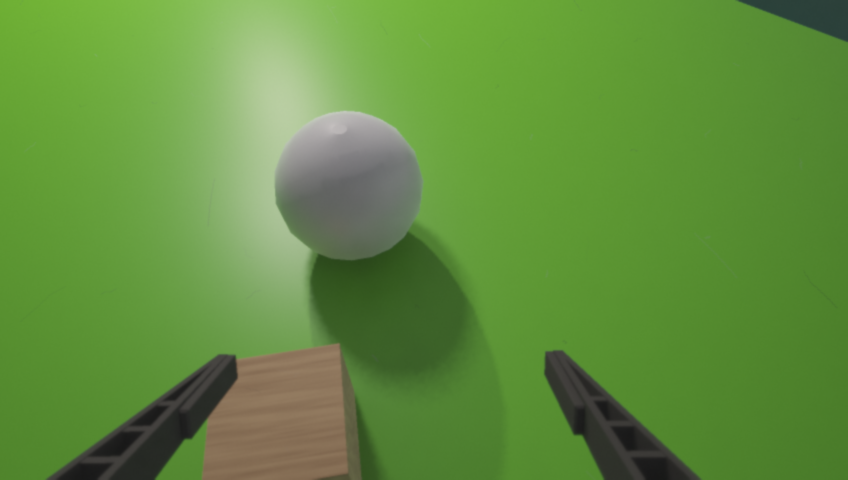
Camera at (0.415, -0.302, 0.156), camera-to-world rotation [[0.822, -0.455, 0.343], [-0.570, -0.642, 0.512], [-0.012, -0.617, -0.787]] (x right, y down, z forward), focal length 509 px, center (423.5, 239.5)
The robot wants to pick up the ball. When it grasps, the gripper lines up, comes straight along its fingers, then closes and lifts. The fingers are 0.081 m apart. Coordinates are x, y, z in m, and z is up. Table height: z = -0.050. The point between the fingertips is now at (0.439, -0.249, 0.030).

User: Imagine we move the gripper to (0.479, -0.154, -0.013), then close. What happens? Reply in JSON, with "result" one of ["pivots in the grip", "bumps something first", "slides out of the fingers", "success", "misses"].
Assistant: {"result": "success"}

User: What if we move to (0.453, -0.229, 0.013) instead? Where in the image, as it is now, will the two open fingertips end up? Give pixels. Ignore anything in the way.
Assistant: (269, 316) and (522, 313)

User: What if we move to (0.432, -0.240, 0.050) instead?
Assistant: (170, 319) and (509, 315)
